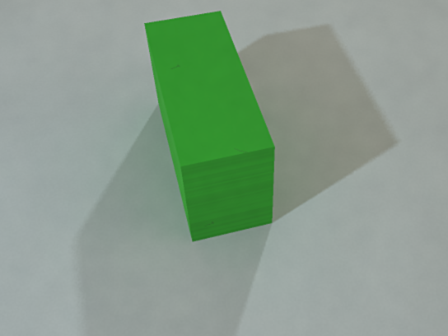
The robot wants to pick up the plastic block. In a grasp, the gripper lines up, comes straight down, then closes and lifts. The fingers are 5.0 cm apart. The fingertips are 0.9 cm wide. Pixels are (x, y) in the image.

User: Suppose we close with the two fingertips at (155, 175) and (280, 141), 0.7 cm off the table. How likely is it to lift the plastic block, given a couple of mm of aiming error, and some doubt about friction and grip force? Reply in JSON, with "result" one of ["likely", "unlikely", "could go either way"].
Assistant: {"result": "likely"}
